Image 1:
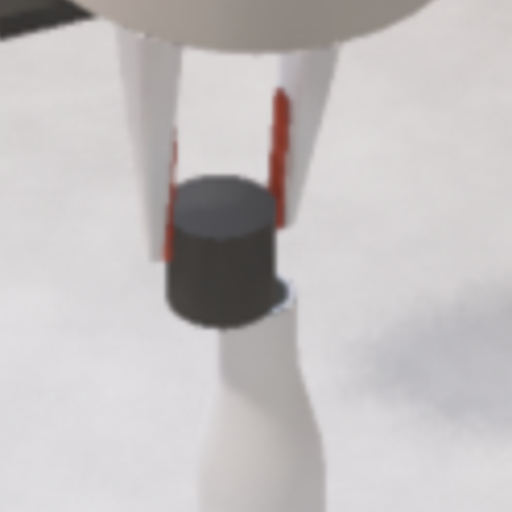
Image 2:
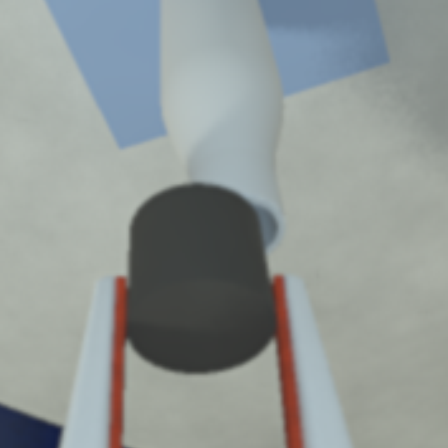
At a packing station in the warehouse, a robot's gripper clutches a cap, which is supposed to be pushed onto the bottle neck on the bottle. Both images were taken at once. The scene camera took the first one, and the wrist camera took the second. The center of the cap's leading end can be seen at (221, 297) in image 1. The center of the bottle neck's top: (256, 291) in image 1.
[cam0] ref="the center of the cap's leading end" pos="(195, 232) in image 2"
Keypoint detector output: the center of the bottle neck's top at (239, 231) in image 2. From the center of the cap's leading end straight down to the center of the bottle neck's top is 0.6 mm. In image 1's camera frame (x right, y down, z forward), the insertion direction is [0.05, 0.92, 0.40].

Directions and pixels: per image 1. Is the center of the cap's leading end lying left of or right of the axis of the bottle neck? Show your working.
Leading end at (221, 297), bottle neck at (256, 291)
Gap along the axis ≈ 0.6 mm
Pushed straight on, it lands at (221, 299)
Its miss has a component of 35.9 px left
Scale that way ≈ 5.3 px/mm
Offset = 35.9 / 5.3 = 6.8 mm
Answer: Left

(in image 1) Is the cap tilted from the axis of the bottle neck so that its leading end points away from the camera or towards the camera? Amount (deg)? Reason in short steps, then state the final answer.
If it were straight, the cap would be seen about 55° from end-on
It's seen about 55° from end-on
Its back end leans 55 - 55 = 0°
Answer: 0 degrees

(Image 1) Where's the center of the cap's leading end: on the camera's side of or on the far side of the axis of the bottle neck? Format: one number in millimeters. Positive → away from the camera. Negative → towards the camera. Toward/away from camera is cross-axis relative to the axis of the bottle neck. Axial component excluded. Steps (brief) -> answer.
Image 1: leading end at (221, 297), bottle neck at (256, 291)
Image 2: leading end at (195, 232), bottle neck at (239, 231)
Let g be the gap along the axis, d the offset away from image 1's camera, and s the offset to the right in image 1
s ≈ -6.8 mm
In image 1 it looks -1.0 mm out along the axis: 0.82 g + 0.57 d = -1.0
In image 2 it looks -0.8 mm out along the axis: 0.68 g - 0.62 d + 0.4 s = -0.8
Solving: g = 0.5 mm, d = -2.5 mm
Answer: -2.5

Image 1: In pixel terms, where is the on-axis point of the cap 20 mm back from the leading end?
(220, 207)

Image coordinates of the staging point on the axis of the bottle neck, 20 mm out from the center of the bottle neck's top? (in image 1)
(255, 201)

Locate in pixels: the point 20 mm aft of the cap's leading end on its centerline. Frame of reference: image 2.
(201, 329)

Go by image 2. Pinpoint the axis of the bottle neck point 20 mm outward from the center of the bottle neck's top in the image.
(251, 326)

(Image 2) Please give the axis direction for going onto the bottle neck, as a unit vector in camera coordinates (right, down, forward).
[0.00, -0.52, 0.86]

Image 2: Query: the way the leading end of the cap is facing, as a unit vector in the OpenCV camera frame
[-0.01, -0.53, 0.85]

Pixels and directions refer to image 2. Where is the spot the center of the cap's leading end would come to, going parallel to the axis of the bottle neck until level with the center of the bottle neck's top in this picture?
(195, 230)
